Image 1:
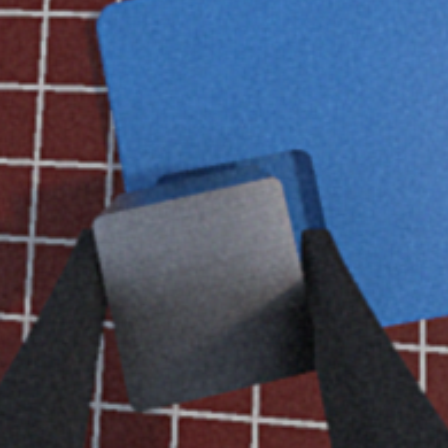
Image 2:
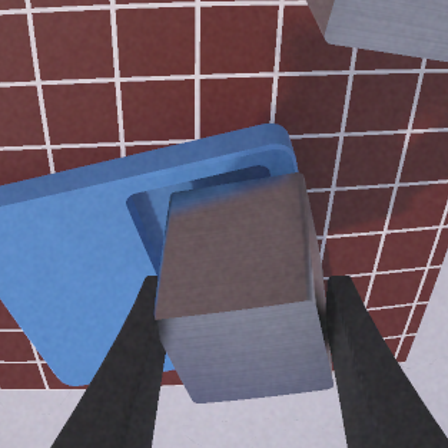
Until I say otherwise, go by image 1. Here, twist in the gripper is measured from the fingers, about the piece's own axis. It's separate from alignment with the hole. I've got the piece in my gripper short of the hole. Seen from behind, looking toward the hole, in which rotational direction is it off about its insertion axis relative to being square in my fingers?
Counter-clockwise
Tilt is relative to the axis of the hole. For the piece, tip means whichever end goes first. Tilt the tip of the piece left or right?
Right
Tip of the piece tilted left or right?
Left
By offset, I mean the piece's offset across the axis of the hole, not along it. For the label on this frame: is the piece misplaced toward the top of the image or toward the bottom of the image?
Bottom
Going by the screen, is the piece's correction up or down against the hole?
The correction is up on the screen.
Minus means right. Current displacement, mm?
11 mm
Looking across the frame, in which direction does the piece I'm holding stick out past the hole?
To the left.
